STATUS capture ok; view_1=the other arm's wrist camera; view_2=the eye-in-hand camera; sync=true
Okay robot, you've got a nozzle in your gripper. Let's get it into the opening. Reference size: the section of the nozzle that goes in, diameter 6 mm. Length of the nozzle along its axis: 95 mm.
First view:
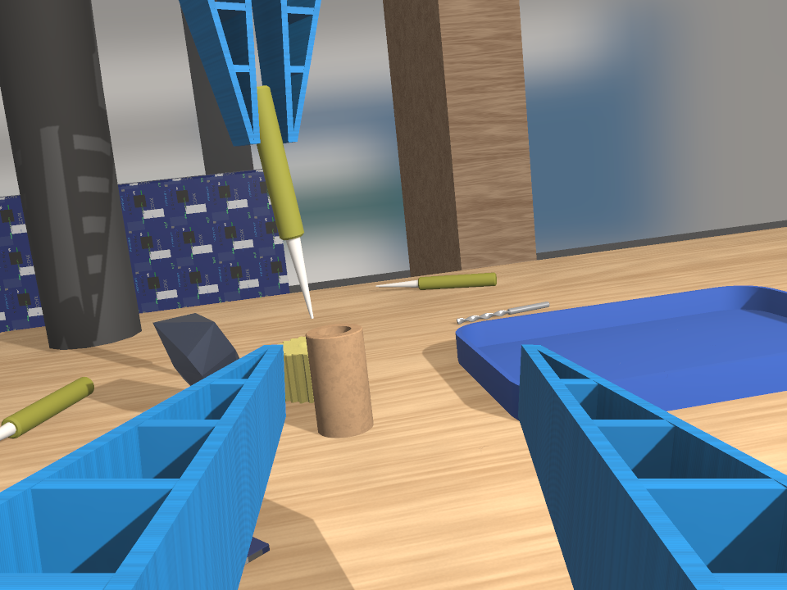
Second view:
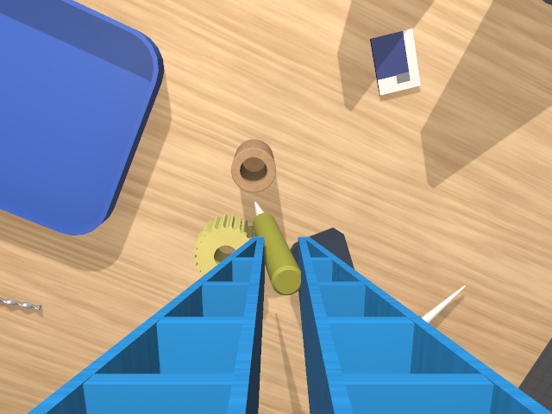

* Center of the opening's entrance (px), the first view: [333, 330]
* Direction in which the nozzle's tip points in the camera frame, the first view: [0.20, 0.95, 0.24]
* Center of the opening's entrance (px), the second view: [253, 170]
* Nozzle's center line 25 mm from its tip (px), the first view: [298, 260]
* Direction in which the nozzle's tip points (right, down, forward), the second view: [-0.15, -0.27, 0.95]
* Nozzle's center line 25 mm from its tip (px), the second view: [261, 216]
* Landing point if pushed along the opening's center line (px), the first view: [313, 325]
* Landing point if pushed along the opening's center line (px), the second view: [255, 201]

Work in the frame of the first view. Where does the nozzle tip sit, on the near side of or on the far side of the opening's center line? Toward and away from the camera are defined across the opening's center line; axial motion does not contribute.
Far side
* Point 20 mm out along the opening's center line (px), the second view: [253, 178]
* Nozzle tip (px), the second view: [255, 202]

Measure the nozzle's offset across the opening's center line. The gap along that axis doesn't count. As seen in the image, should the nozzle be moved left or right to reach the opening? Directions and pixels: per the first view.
Right
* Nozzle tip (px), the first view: [312, 318]
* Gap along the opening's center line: 3 mm

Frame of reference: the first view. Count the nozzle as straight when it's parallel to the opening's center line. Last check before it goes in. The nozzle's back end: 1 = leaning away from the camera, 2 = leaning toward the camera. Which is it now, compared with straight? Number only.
2

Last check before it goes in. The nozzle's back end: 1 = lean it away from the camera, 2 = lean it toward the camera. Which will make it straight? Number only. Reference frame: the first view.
1
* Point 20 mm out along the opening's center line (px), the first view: [327, 281]
